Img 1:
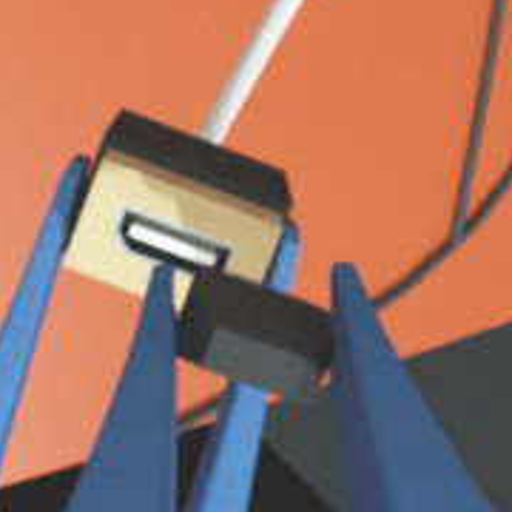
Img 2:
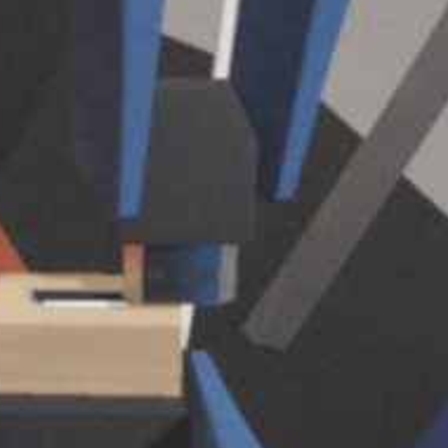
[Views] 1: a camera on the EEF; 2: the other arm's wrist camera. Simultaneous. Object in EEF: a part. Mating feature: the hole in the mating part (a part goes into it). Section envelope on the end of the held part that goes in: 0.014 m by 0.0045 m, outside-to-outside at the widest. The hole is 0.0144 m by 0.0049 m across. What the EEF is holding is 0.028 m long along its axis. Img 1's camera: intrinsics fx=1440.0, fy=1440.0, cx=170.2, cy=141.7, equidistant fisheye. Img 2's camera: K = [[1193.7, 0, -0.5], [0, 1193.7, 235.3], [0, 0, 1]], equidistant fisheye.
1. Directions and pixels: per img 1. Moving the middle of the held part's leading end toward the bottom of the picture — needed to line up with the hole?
no
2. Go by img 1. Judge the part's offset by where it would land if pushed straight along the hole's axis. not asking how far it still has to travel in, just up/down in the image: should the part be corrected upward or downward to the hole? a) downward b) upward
b
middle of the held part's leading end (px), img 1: (252, 297)
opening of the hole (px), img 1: (172, 247)
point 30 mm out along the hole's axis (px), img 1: (160, 304)
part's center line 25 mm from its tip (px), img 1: (254, 355)
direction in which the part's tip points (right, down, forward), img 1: [0.05, -0.15, 0.99]
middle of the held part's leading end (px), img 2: (179, 298)
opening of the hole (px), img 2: (87, 298)
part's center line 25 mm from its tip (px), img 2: (184, 109)
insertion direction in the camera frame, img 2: [0.03, 0.92, 0.38]
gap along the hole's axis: 1.2 mm
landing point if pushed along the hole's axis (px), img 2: (178, 306)
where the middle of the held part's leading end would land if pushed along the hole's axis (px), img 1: (252, 295)
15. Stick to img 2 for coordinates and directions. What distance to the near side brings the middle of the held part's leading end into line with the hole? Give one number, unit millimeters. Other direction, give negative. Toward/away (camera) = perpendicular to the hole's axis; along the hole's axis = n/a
-2.0
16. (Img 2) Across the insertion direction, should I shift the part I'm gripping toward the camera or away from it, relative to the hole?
I should shift it away from the camera.
